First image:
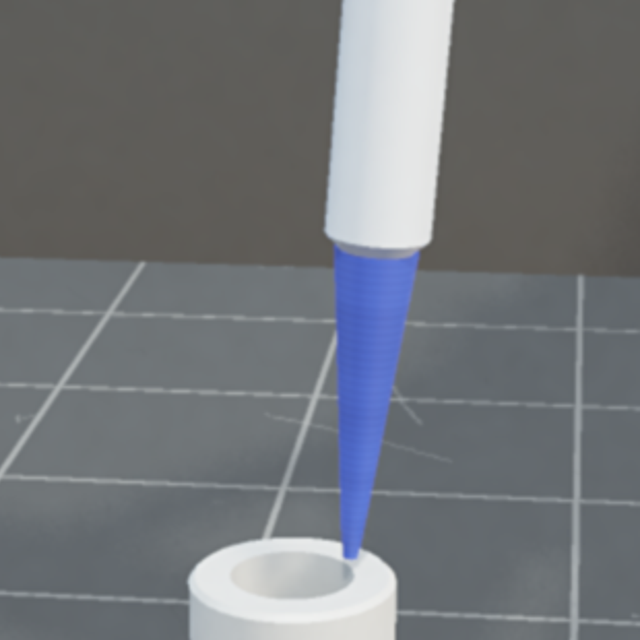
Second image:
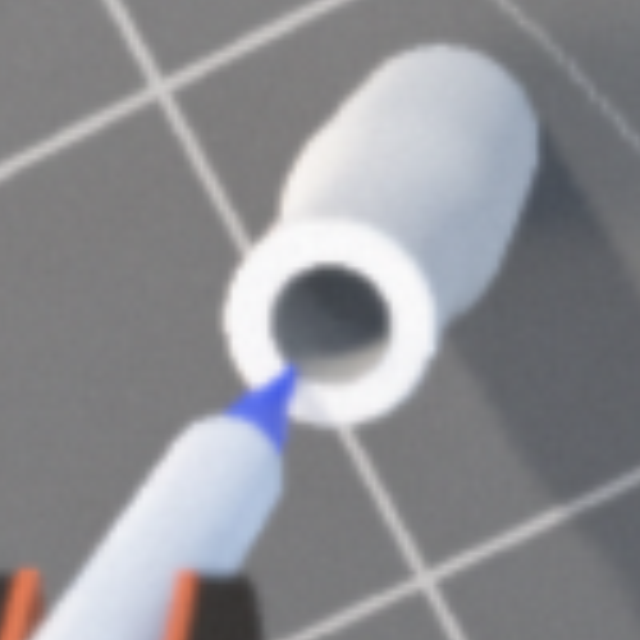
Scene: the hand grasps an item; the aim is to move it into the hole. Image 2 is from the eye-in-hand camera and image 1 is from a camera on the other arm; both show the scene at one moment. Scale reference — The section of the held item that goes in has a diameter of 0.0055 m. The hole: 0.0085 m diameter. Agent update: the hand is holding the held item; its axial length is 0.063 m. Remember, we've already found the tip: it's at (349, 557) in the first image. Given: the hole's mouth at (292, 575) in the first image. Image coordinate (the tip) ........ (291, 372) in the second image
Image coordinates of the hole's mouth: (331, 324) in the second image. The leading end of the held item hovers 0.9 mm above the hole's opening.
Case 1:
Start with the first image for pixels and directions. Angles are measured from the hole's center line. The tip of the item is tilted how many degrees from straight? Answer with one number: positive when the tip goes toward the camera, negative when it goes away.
+2°
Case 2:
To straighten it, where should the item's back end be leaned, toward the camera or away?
It should be leaned toward the camera.
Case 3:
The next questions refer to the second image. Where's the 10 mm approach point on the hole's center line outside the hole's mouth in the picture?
(312, 354)
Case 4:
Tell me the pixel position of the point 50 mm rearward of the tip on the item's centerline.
(124, 628)
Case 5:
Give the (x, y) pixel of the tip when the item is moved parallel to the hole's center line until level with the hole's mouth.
(292, 369)
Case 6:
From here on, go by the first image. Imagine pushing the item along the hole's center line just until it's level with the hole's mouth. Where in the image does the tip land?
(349, 568)
